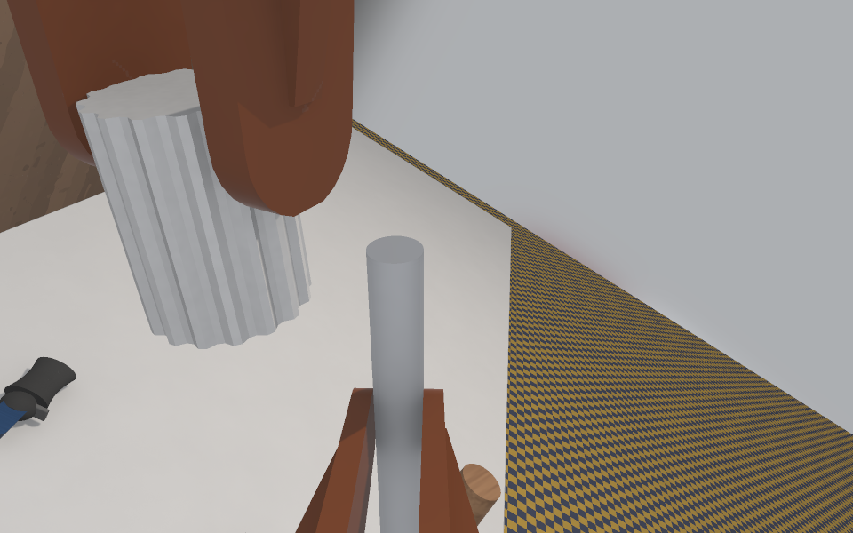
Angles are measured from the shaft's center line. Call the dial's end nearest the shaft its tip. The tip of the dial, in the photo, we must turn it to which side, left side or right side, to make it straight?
left
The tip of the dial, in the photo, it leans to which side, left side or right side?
right
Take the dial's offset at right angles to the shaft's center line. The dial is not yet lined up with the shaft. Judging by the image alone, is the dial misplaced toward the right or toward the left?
Toward the left
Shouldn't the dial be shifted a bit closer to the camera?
No
